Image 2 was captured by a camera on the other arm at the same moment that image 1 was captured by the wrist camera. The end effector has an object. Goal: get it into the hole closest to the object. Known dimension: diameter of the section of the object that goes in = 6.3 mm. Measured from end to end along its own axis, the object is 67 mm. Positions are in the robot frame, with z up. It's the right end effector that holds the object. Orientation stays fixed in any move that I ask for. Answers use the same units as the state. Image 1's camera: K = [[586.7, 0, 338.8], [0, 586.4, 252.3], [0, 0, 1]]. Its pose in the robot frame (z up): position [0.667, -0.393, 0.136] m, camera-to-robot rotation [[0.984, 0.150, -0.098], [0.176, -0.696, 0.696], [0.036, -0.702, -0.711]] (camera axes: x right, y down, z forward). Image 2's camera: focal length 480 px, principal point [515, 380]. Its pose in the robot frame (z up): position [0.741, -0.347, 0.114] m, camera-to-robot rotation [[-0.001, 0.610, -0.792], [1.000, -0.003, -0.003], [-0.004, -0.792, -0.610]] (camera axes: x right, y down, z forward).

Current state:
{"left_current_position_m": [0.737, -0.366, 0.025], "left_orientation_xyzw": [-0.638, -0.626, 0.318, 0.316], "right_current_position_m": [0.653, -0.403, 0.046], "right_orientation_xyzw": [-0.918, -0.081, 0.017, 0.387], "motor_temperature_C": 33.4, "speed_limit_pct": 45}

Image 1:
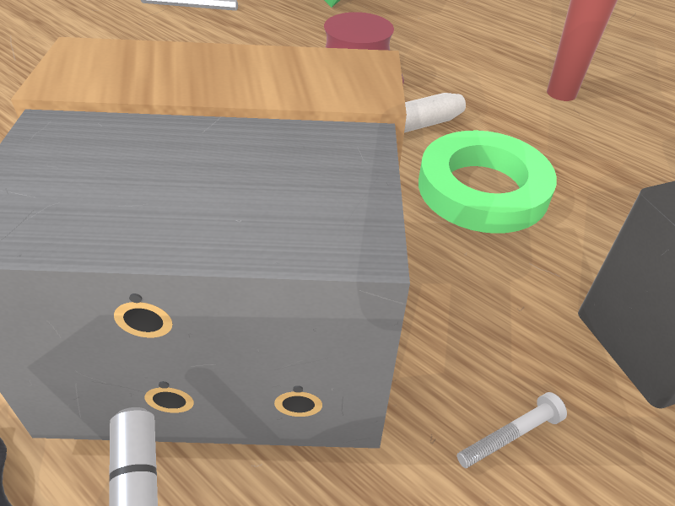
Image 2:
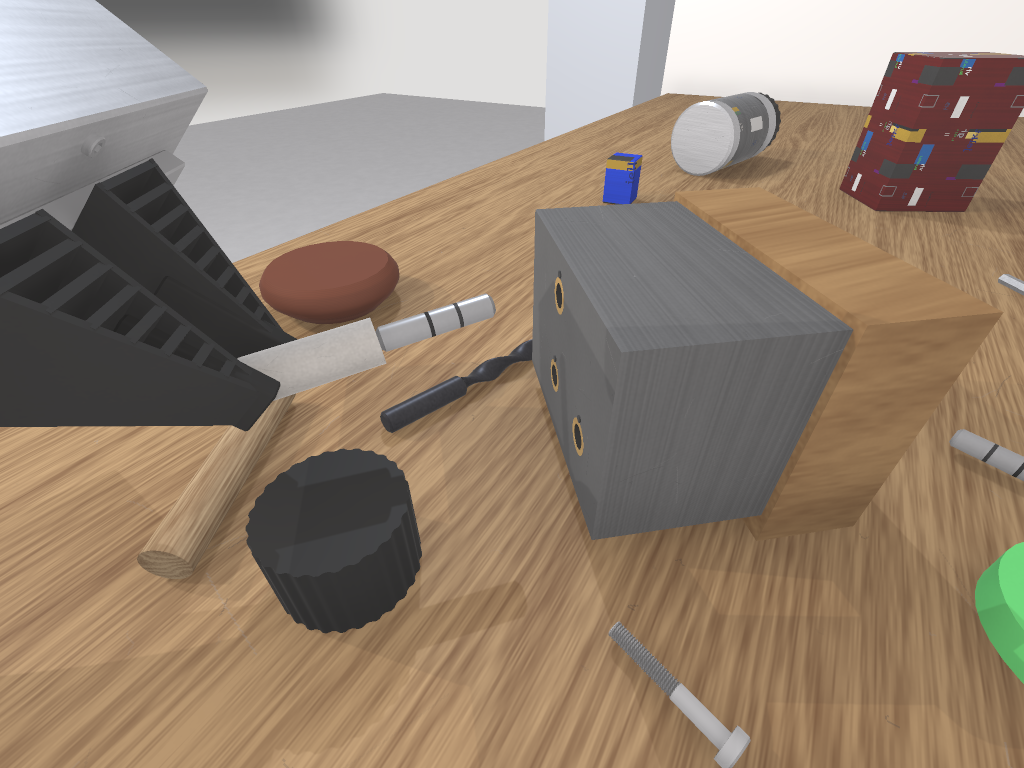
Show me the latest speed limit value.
45%
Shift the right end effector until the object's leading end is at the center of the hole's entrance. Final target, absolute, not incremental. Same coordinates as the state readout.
[0.647, -0.385, 0.045]
